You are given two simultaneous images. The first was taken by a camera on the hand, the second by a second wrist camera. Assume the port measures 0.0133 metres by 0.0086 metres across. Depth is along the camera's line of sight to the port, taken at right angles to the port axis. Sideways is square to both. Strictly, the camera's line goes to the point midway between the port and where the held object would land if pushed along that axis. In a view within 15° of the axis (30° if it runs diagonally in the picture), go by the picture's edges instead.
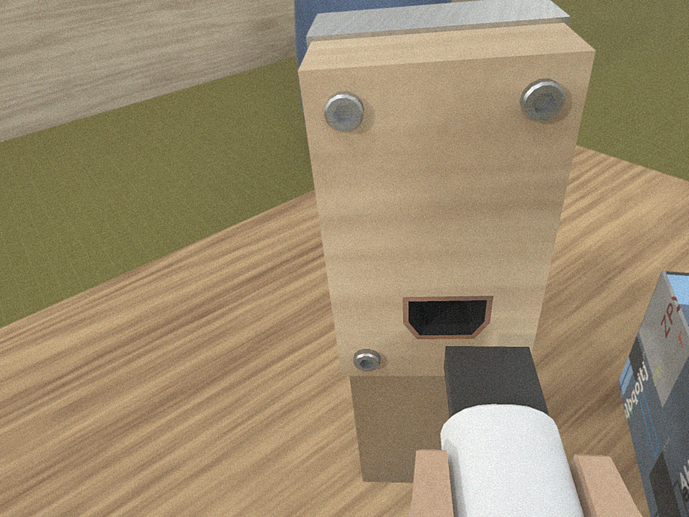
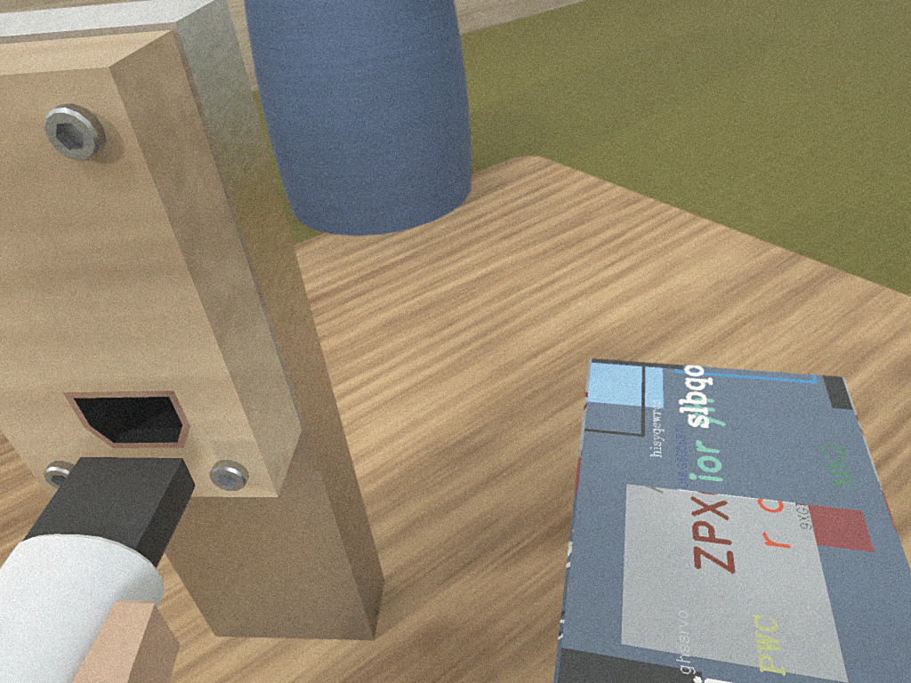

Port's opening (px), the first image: [446, 318]
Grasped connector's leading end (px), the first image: [483, 362]
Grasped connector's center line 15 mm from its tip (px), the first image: [500, 445]
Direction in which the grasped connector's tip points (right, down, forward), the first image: [0.07, -0.61, 0.79]
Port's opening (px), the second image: [133, 420]
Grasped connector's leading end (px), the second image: [144, 478]
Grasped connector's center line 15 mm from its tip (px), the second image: [81, 589]
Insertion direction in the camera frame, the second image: [0.07, -0.61, 0.79]
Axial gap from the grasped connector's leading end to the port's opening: 9.0 mm
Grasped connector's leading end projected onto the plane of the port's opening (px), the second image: [174, 426]
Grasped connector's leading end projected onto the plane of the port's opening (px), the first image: [476, 322]
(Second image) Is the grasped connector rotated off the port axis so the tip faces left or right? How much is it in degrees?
0°
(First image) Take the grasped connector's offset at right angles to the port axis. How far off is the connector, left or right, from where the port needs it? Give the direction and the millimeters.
5.0 mm right
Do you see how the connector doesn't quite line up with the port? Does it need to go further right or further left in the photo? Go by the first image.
It needs to go further left.
